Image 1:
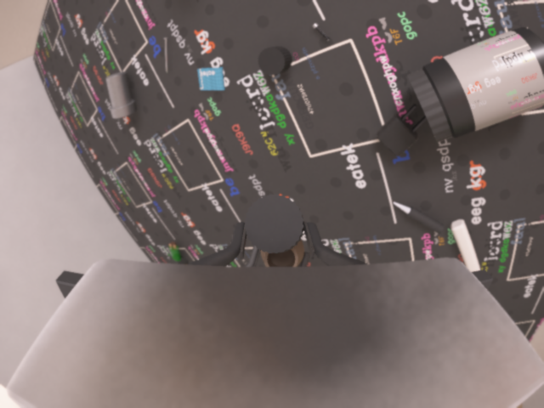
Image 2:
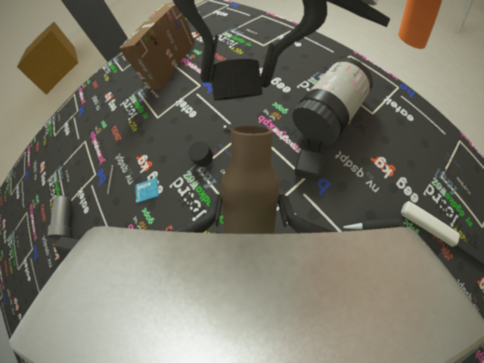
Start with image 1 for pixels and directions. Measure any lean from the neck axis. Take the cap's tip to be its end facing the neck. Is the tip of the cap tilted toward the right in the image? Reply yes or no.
yes
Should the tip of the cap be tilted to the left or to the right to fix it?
The tip should be tilted to the left.
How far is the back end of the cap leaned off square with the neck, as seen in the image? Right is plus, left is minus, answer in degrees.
-5°
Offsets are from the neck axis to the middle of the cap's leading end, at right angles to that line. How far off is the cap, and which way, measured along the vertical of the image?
18.7 mm toward the top
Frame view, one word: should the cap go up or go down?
down
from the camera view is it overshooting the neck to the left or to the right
to the left
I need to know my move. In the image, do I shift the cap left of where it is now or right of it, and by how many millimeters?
Right of it, 0.8 mm
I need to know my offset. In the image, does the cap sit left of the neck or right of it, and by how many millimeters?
Left of it, 0.8 mm
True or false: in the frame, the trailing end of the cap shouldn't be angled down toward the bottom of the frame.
False
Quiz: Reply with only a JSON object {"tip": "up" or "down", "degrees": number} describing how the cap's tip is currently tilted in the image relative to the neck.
{"tip": "down", "degrees": 10}
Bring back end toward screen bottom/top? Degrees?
Toward screen bottom, 10°
